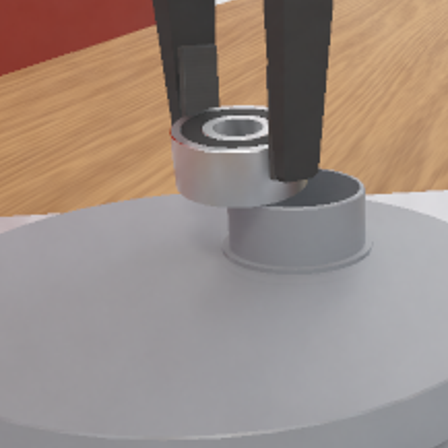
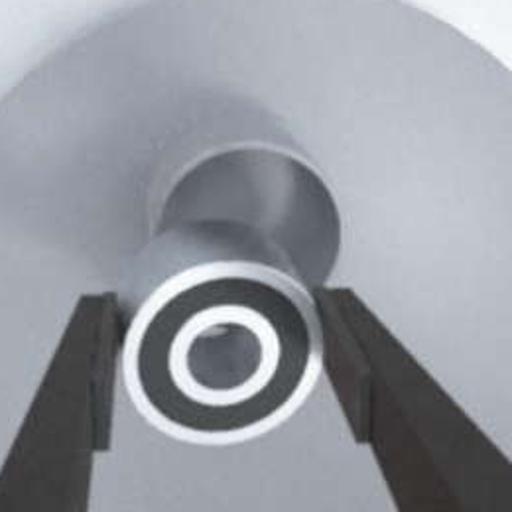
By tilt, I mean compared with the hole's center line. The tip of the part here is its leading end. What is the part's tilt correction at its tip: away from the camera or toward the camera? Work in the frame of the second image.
The tip needs 6° away from the camera.

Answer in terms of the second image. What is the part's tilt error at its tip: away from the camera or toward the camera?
The tip is off by 6° toward the camera.

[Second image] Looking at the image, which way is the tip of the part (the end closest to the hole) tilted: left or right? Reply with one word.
left

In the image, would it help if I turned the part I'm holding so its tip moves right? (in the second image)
Yes

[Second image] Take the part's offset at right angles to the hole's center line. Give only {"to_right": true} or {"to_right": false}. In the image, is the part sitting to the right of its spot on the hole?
{"to_right": false}

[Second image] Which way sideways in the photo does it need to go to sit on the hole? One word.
right

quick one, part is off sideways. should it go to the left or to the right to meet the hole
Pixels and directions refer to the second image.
to the right

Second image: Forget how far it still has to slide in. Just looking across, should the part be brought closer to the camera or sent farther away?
closer

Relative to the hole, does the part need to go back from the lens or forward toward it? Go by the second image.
Forward toward the lens, 9.2 mm.
